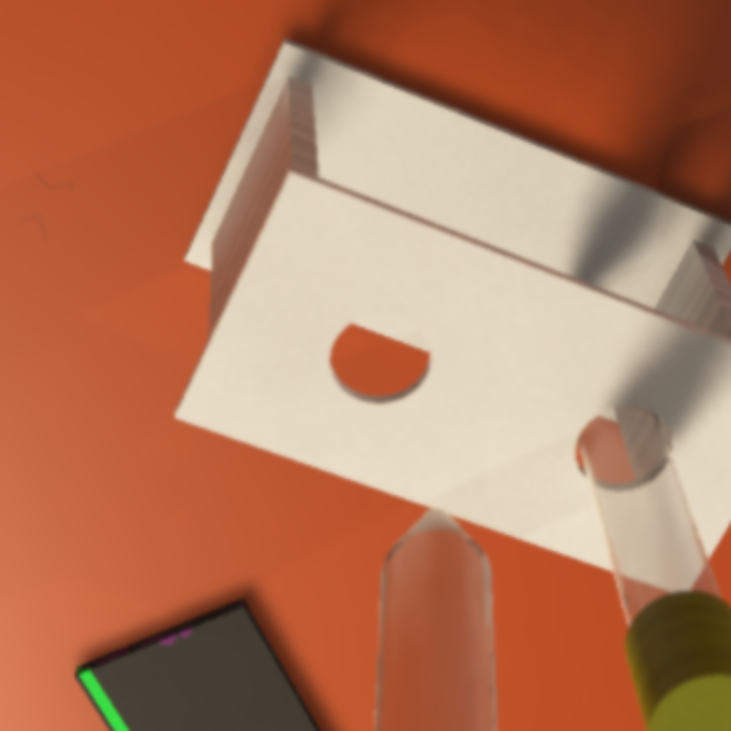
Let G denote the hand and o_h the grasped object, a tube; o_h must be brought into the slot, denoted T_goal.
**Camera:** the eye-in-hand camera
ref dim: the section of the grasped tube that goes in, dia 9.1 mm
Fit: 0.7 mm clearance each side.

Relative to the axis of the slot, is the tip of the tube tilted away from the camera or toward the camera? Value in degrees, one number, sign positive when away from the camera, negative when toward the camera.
-1

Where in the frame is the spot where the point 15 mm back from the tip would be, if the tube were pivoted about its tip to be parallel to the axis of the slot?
(451, 622)

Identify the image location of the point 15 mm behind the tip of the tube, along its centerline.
(436, 626)

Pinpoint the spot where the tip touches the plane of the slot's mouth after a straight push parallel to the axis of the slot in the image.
(407, 324)

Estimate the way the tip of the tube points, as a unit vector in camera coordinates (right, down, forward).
[-0.02, -0.45, 0.89]

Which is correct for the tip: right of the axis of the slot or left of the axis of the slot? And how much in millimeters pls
Right, 3.2 mm

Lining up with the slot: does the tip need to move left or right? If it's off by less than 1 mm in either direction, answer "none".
Left

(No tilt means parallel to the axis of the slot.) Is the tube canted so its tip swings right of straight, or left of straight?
Right

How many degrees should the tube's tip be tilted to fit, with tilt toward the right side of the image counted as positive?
-5°

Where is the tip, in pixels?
(436, 519)

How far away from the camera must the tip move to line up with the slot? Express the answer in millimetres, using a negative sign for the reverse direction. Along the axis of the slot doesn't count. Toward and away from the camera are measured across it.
+3.6

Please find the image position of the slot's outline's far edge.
(386, 403)

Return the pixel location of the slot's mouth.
(380, 359)
